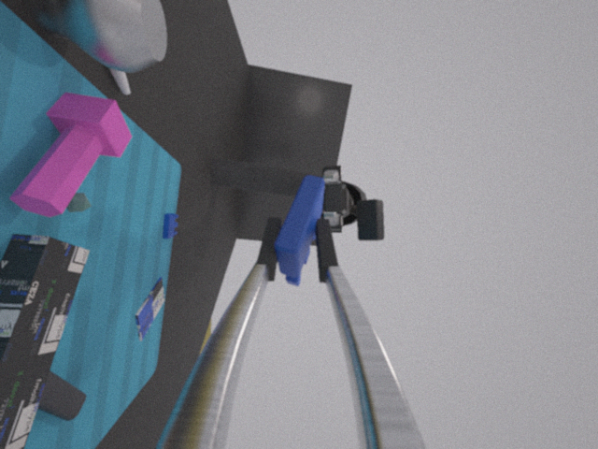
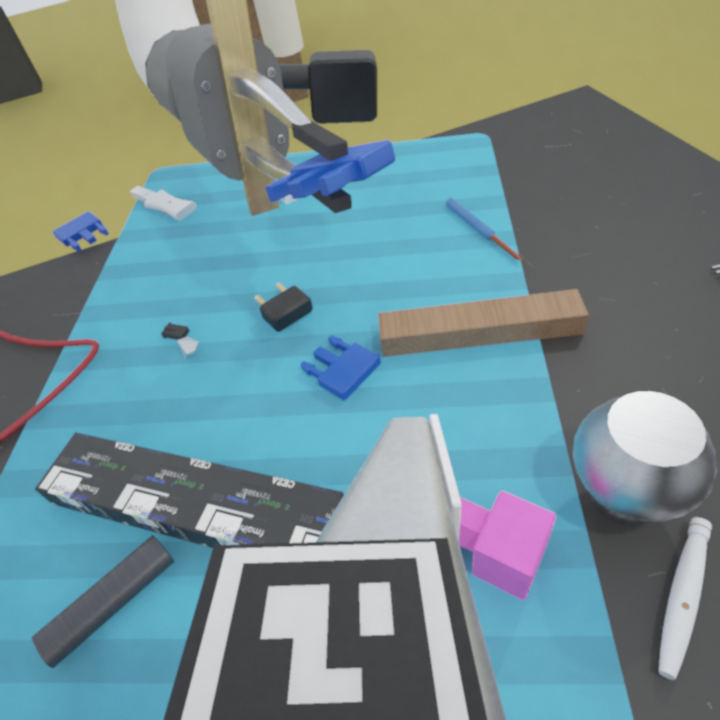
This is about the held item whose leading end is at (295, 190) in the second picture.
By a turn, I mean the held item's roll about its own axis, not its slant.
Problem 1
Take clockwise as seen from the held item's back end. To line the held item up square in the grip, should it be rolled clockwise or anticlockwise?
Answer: anticlockwise
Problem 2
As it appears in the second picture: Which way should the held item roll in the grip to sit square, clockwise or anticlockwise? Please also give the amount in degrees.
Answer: clockwise, 17°
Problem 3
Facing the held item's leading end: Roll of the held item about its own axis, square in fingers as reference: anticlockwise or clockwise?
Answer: anticlockwise
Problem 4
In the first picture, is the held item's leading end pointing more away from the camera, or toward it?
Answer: away
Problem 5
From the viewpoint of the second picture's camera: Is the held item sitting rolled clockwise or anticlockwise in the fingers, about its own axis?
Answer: anticlockwise
